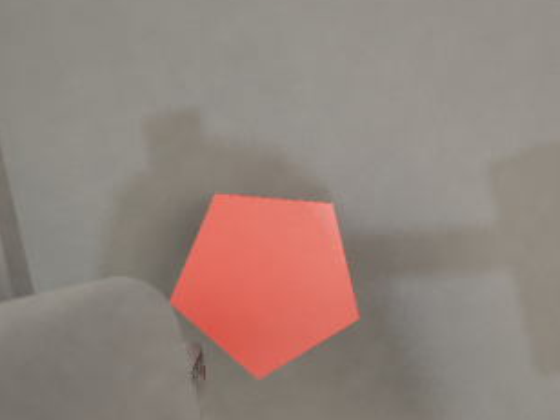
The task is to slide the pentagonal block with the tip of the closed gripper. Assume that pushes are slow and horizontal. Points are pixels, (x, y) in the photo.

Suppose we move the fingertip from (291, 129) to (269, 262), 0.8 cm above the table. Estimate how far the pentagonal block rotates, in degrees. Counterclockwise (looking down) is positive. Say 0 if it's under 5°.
0
